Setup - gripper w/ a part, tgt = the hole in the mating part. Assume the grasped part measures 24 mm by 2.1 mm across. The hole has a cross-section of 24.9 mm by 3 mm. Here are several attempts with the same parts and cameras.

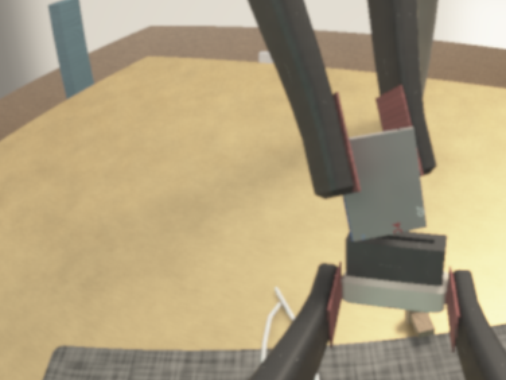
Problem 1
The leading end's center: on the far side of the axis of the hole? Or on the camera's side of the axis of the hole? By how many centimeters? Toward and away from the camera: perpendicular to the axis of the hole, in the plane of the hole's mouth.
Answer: camera's side, 0.74 cm

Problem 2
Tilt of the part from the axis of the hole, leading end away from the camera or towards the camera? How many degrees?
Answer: towards, 2.6°

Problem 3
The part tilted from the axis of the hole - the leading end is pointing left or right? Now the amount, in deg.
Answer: right, 10.5°

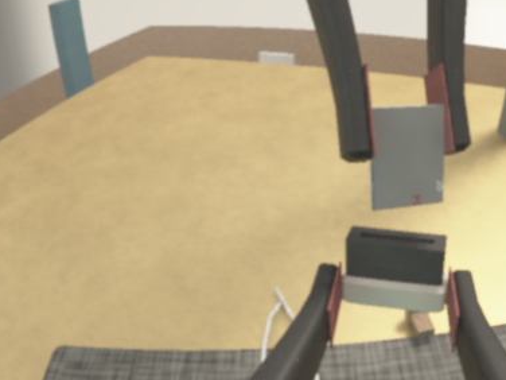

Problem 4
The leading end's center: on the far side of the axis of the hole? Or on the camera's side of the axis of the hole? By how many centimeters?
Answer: camera's side, 0.03 cm

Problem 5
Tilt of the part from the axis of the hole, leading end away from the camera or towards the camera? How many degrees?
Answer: towards, 7.4°

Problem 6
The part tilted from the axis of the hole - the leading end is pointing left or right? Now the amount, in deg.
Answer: right, 3.5°

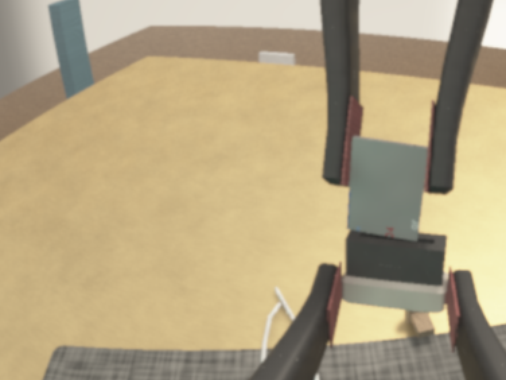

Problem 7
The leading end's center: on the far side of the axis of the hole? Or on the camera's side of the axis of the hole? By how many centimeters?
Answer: far side, 0.09 cm

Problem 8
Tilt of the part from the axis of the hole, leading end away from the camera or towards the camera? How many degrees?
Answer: towards, 1.3°

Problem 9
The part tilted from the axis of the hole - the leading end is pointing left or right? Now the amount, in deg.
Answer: left, 3.2°

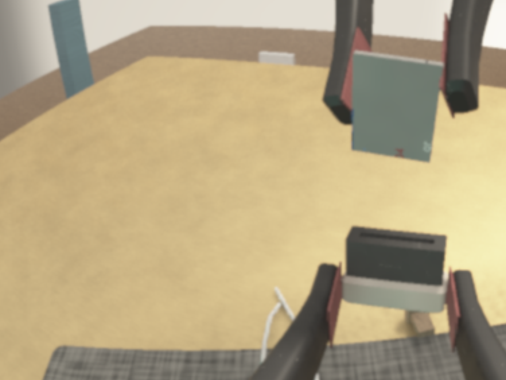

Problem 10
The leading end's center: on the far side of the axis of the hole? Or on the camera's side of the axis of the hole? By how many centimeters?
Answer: camera's side, 0.33 cm

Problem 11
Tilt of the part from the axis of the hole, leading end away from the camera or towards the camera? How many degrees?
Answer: away, 18.1°

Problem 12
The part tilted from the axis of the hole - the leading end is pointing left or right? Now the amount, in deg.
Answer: left, 1.6°

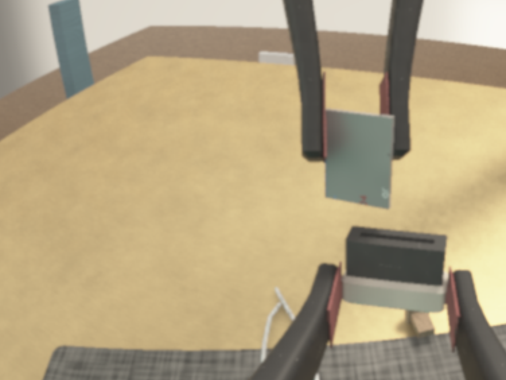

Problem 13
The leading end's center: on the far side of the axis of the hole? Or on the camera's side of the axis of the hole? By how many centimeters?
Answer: far side, 1.18 cm

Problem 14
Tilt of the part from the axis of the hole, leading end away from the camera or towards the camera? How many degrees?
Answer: 0.0°

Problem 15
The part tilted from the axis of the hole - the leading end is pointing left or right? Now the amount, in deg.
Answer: 0.0°

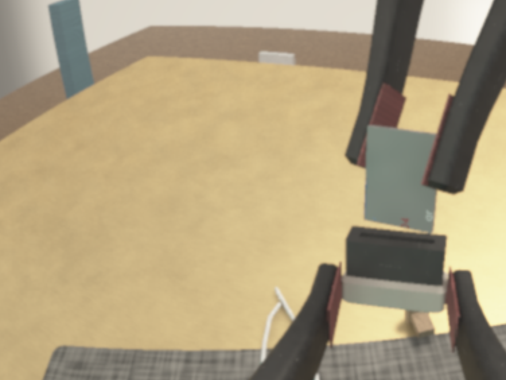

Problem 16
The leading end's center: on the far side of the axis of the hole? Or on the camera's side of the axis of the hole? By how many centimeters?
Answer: far side, 0.04 cm

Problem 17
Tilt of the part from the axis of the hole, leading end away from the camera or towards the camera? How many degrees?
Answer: towards, 5.4°

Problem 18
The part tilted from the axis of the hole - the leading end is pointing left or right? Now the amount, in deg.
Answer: left, 0.8°

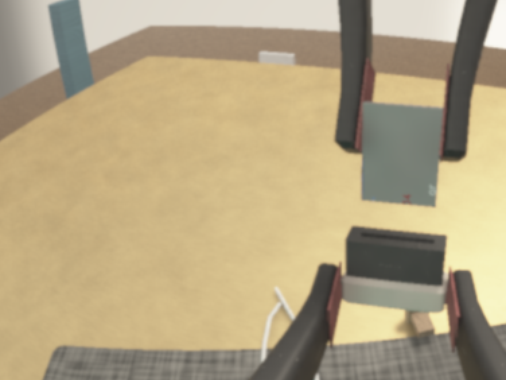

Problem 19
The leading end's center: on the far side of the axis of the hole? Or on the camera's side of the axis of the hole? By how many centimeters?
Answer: 0.00 cm

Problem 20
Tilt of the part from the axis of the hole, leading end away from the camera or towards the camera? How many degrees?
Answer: 0.0°

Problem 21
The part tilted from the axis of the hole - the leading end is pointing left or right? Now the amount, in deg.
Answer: 0.0°
